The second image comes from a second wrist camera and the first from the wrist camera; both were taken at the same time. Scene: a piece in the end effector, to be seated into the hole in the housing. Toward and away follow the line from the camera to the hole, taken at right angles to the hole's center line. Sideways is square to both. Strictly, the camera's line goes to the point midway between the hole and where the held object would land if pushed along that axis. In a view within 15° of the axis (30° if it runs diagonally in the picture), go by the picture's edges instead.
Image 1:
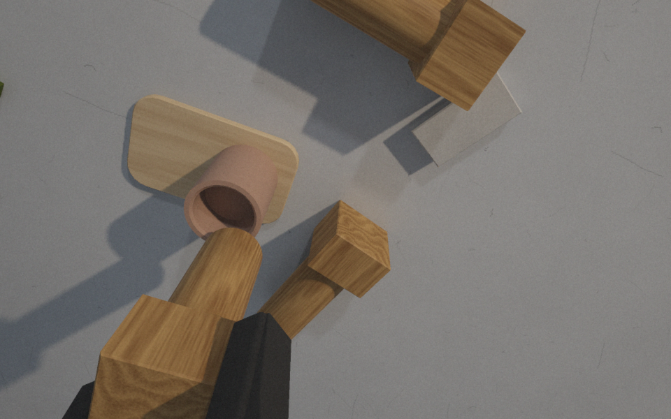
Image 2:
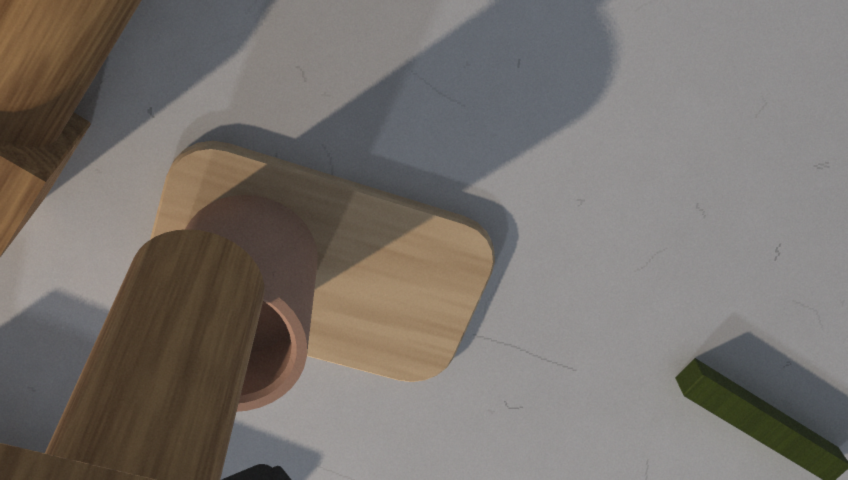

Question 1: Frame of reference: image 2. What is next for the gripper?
Swing the piece's tail end 7° nearer to the camera, pivoting on its tip. Move the piece 8.2 mm to the right and 14.2 mm further from the camera. Then guide it straight in.
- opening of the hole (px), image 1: (222, 215)
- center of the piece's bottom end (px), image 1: (232, 254)
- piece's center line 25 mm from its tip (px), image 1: (216, 289)
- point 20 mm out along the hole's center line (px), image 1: (206, 244)
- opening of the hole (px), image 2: (226, 347)
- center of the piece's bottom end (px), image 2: (197, 284)
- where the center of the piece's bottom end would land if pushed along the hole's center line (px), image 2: (200, 274)
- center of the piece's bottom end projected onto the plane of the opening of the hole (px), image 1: (235, 249)
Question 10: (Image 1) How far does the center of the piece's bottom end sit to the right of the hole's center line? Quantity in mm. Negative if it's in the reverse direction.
10.4
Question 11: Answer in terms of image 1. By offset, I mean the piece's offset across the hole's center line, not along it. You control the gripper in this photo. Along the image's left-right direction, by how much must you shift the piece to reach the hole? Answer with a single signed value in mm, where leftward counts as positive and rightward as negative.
+10.4 mm
